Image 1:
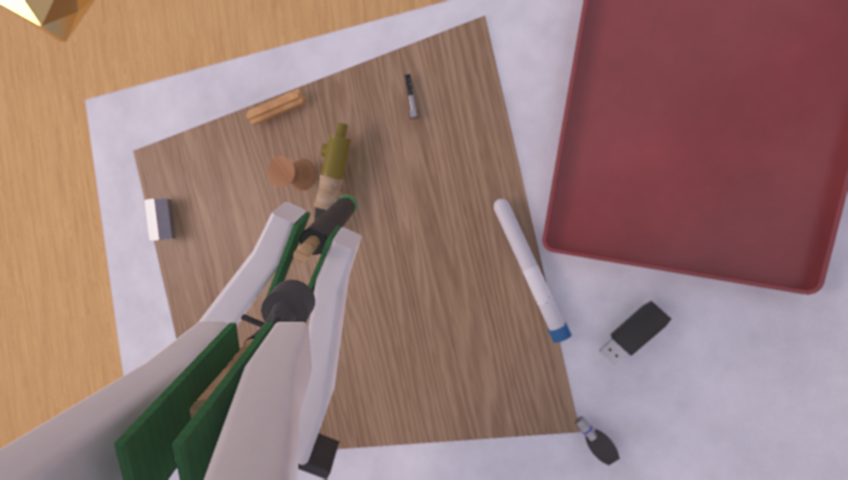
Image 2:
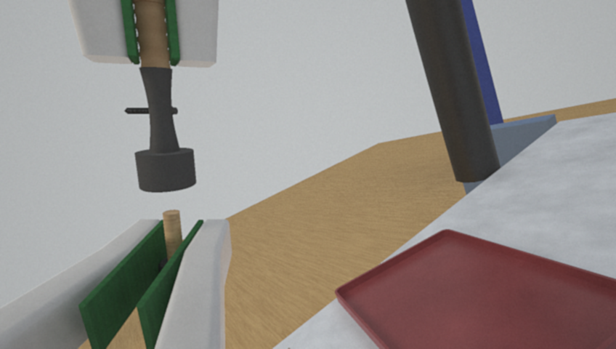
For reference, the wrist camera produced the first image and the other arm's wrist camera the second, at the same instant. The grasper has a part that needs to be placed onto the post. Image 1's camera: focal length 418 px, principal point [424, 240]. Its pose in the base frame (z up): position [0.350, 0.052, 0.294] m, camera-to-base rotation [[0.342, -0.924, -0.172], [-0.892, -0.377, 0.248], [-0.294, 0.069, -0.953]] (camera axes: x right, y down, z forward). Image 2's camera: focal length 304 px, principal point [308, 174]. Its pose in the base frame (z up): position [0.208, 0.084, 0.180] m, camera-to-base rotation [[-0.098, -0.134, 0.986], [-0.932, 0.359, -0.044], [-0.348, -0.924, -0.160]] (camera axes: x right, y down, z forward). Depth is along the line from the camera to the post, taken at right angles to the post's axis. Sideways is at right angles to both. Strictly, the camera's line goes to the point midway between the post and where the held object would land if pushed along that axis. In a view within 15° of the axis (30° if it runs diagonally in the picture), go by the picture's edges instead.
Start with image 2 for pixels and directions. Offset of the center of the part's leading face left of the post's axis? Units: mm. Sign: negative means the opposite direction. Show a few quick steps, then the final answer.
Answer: Leading end at [168, 185], post at [171, 212]
Gap along the axis ≈ 11.5 mm
Pushed straight on, it lands at [173, 224]
Its miss has a component of 0.6 px right
Scale that way ≈ 3.68 px/mm
Offset = 0.6 / 3.68 = 0.2 mm
Answer: -0.2

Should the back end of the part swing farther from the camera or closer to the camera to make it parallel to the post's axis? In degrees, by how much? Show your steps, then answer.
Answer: If it were straight, the part would be seen about 76° from end-on
It's seen about 76° from end-on
Its back end leans 76 - 76 = 0°
Answer: 0°

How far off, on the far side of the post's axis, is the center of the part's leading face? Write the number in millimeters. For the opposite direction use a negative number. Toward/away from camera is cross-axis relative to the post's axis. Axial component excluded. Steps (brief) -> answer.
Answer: Image 2: leading end at [168, 185], post at [171, 212]
Image 1: leading end at [293, 299], post at [300, 255]
Let g be the gap along the axis, d the offset away from image 2's camera, and s the offset to the right in image 2
s ≈ 0.2 mm
In image 2 it looks 7.4 mm out along the axis: 0.95 g + 0.32 d = 7.4
In image 1 it looks 12.2 mm out along the axis: 0.42 g - 0.66 d - 0.62 s = 12.2
Solving: g = 11.6 mm, d = -11.3 mm
Answer: -11.3
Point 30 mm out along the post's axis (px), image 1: [269, 289]
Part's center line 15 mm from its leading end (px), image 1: [278, 320]
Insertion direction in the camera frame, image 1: [0.00, -0.28, 0.96]
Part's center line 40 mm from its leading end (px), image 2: [151, 27]
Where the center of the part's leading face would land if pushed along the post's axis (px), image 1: [303, 285]
